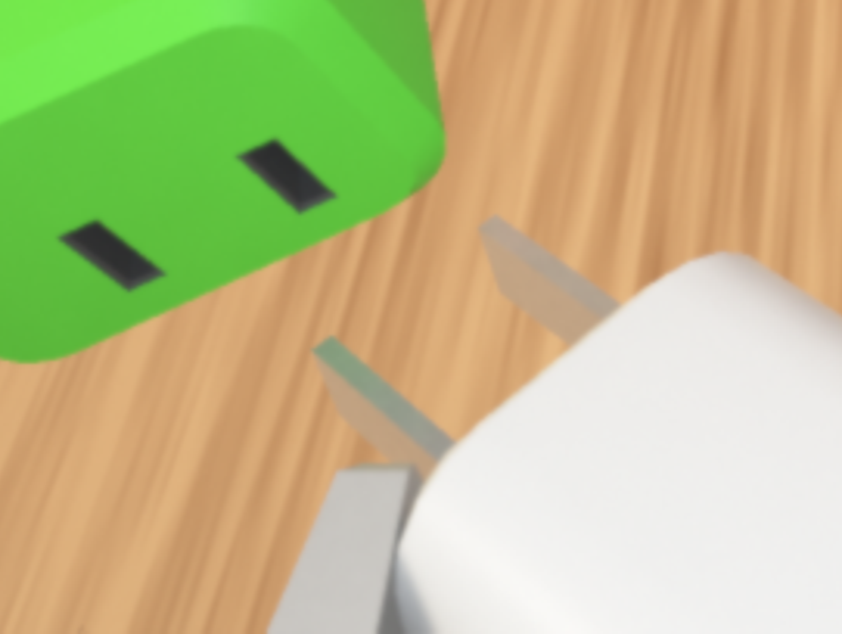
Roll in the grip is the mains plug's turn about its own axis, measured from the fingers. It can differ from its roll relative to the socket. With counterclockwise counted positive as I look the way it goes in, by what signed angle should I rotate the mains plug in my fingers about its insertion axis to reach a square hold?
-9°
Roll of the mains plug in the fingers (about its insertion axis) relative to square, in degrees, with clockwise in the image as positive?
-9°
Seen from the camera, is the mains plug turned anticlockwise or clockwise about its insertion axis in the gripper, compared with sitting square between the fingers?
Anticlockwise
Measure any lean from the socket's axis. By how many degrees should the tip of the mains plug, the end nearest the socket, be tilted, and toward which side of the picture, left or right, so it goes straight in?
28° to the right
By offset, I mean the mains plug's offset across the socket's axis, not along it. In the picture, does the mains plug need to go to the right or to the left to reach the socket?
It needs to go to the left.
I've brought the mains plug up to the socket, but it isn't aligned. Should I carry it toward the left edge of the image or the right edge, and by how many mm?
The left edge, 12.8 mm
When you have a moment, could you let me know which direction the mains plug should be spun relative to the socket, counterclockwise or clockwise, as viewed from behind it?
Counterclockwise
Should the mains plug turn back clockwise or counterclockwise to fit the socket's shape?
counterclockwise
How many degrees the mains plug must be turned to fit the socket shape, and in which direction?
17° counterclockwise
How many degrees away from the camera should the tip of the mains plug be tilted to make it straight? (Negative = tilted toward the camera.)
-17°
